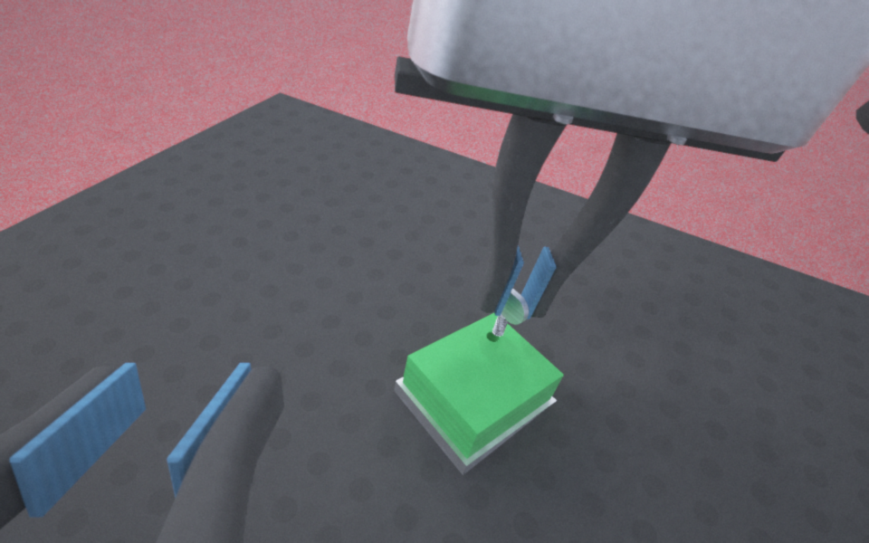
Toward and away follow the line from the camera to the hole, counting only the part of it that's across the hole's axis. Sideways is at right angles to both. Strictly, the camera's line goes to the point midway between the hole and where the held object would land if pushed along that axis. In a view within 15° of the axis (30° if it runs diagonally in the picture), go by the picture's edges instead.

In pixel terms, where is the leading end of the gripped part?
(497, 332)

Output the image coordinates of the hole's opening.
(492, 336)

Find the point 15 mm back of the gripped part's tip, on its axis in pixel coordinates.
(507, 307)

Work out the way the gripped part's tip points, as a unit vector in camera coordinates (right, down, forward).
[-0.18, 0.76, 0.62]

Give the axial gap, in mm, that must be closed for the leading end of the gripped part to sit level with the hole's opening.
3 mm

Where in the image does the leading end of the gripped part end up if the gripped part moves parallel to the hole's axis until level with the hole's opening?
(496, 336)

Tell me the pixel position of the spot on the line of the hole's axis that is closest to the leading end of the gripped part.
(494, 332)

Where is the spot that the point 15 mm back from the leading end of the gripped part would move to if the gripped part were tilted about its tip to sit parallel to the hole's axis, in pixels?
(507, 307)

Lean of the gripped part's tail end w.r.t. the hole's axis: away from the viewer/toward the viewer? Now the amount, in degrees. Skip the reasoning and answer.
0°

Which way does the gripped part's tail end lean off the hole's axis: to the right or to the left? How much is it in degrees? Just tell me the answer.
0°

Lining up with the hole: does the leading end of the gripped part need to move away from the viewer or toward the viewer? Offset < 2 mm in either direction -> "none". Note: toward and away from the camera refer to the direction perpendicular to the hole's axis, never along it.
none
